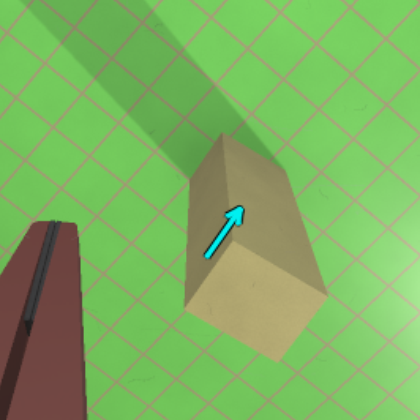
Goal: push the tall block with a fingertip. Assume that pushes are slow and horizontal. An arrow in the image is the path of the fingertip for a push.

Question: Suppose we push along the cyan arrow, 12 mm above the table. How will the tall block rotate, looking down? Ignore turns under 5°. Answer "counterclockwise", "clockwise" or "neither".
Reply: counterclockwise
